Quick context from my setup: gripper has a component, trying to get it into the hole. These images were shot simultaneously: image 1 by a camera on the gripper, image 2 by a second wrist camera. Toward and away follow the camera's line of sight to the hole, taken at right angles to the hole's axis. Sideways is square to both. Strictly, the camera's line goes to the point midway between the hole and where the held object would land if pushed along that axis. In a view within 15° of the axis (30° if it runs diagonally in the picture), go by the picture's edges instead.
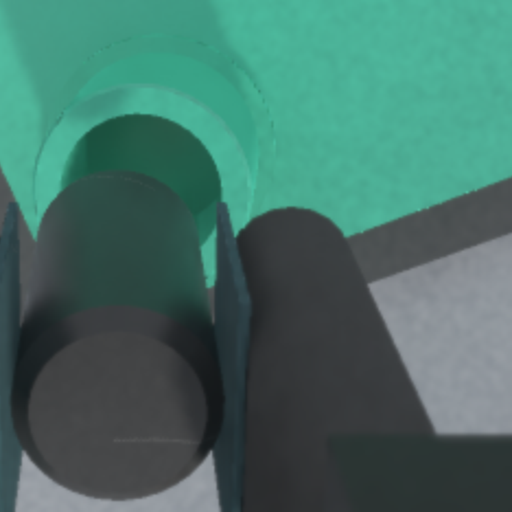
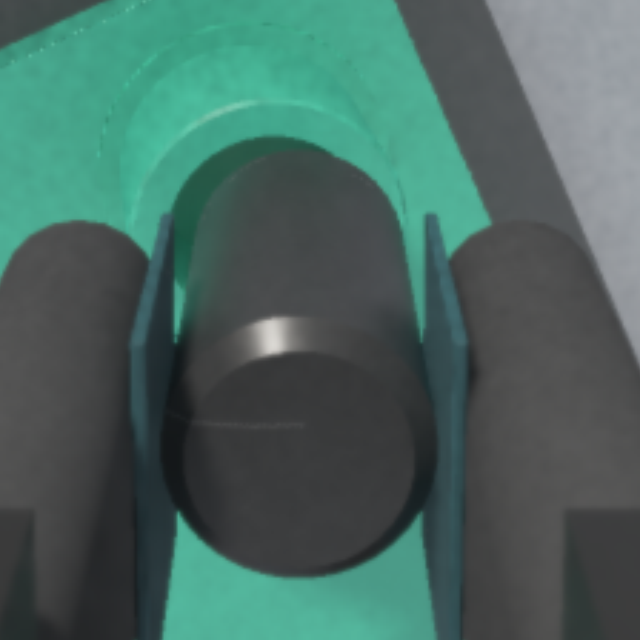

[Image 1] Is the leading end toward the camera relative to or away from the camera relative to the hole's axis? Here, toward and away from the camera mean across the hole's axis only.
Away
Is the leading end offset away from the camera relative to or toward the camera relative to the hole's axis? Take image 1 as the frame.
Away
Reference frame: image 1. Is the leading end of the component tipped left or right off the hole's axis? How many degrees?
Left, 7.8°
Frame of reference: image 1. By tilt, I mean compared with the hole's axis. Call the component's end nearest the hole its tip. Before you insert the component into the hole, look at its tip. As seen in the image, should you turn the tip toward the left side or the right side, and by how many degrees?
The right side, 7.8 degrees
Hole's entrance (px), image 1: (140, 193)
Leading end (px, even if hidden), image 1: (117, 243)
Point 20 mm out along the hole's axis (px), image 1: (115, 249)
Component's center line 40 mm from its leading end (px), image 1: (117, 413)
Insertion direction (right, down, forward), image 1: [0.14, -0.31, 0.94]
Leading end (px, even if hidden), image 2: (299, 245)
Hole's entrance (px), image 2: (270, 235)
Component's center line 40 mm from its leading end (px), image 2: (299, 459)
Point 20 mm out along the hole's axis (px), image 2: (301, 324)
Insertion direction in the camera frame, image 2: [-0.14, -0.19, 0.97]
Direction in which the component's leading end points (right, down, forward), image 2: [0.00, -0.16, 0.99]
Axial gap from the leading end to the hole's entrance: 10.0 mm
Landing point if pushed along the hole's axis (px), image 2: (283, 205)
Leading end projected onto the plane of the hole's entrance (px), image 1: (129, 216)
